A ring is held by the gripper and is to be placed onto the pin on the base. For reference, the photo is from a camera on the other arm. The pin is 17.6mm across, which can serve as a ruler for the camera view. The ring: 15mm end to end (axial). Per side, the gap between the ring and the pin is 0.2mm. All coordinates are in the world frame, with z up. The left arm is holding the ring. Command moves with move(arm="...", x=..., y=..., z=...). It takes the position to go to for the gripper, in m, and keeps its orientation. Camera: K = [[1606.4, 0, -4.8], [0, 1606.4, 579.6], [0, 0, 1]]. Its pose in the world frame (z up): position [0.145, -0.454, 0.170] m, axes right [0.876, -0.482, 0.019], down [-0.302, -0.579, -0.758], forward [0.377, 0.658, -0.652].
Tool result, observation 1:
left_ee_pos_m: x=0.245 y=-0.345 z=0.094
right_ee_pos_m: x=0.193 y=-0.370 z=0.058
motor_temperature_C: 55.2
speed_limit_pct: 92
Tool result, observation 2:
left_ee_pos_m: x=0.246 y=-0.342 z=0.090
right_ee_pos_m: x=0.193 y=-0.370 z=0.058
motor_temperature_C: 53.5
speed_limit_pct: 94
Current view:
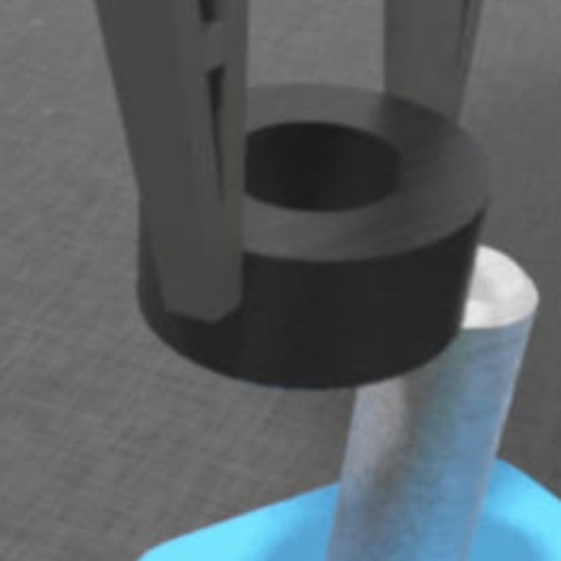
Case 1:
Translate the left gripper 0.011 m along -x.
move(arm="left", x=0.235, y=-0.342, z=0.090)

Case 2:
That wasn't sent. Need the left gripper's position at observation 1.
x=0.245 y=-0.345 z=0.094

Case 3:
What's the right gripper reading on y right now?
-0.370
